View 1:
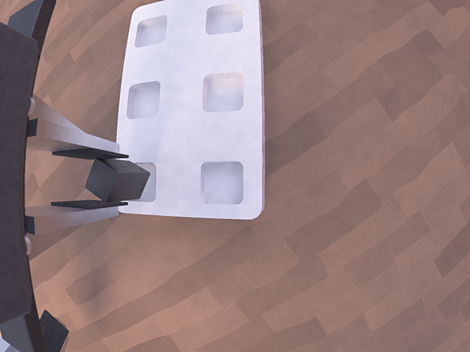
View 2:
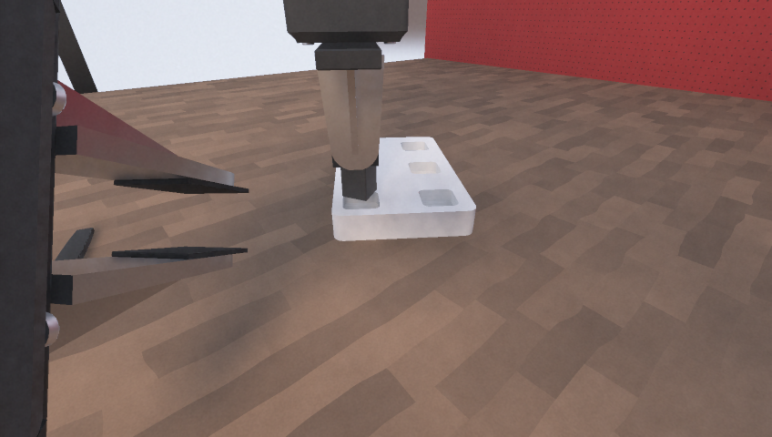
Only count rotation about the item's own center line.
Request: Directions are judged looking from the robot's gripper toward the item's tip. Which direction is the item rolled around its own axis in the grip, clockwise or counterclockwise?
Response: Clockwise
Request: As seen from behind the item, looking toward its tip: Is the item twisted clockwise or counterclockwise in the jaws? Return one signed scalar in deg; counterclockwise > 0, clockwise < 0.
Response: -26
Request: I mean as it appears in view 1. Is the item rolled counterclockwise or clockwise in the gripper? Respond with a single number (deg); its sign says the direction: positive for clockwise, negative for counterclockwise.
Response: 26
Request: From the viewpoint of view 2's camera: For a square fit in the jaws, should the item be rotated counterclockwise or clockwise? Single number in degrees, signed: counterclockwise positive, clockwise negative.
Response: 26
